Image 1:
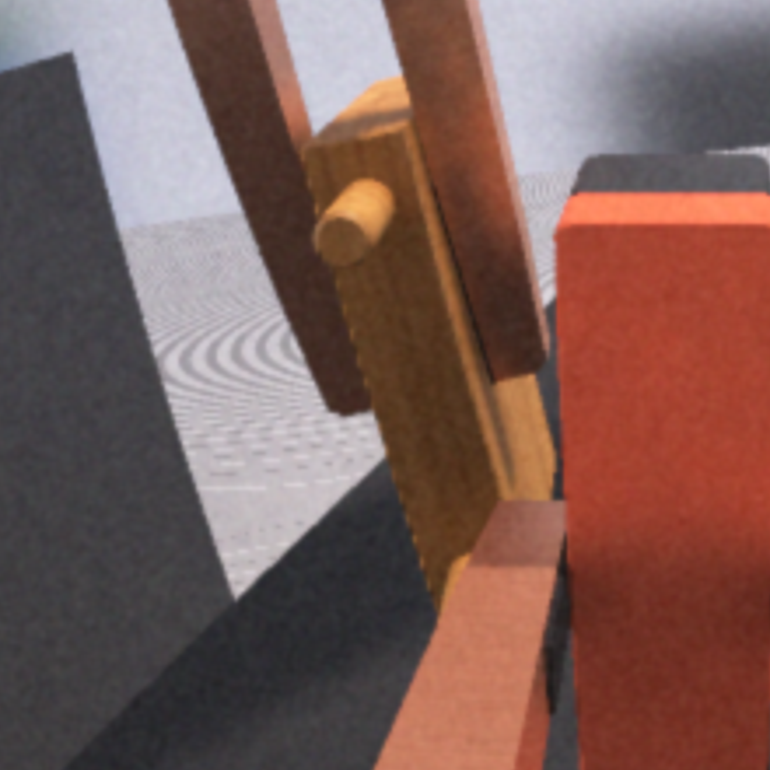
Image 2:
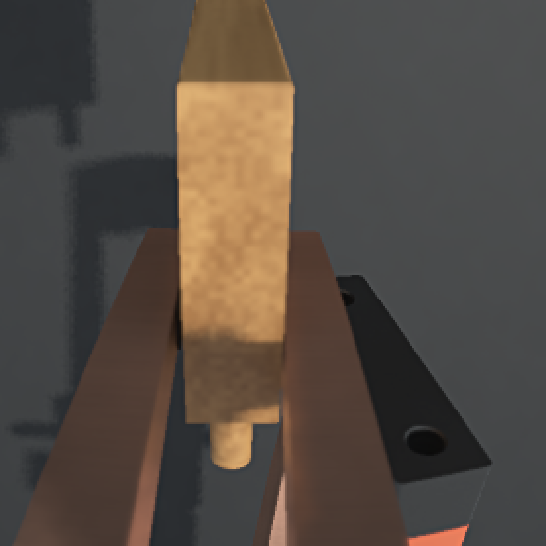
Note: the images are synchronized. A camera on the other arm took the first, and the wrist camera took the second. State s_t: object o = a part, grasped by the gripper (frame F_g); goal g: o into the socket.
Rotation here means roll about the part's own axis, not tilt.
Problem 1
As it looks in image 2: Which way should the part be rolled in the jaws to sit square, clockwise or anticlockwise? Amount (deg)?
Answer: 2° clockwise
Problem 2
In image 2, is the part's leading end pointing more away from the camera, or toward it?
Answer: away
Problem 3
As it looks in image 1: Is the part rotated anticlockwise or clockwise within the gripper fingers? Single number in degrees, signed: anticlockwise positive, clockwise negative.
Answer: -2
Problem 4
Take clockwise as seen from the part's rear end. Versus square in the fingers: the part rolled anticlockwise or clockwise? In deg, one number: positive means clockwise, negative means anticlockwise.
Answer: -2
